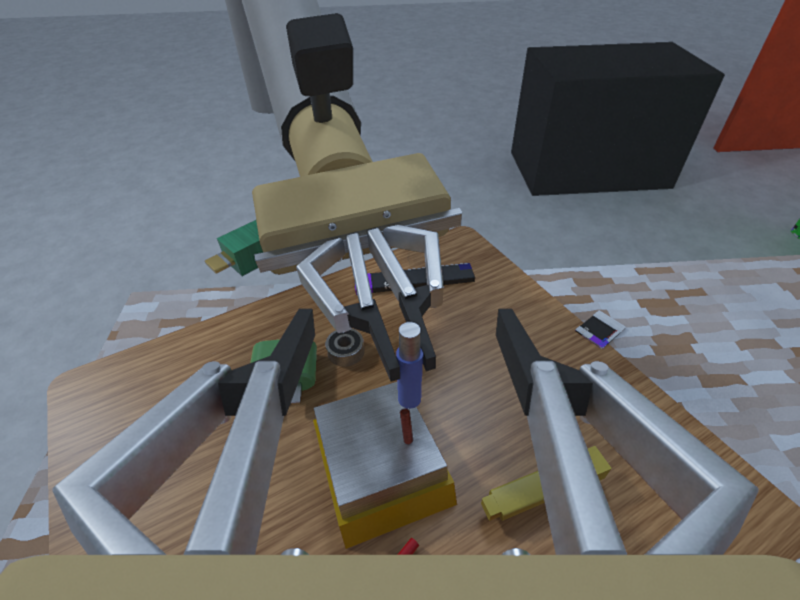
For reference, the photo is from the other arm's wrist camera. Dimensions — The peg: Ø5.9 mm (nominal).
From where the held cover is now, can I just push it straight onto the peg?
Not yet. Swing the held cover's back end 4° to the left and 9° away from the viewer, pivoting on its leading end. Shift the held cover 3 mm to the left and 1 mm toward the viewer. Then slide it straight on.
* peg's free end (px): (404, 411)
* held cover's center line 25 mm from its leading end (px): (409, 370)
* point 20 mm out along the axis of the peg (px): (401, 385)
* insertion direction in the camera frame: [0.09, 0.83, 0.55]
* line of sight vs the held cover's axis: 35°
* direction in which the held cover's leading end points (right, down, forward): [0.01, 0.74, 0.67]
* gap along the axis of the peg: 8 mm
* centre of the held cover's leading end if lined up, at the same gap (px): (403, 400)
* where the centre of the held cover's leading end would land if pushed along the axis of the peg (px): (410, 409)
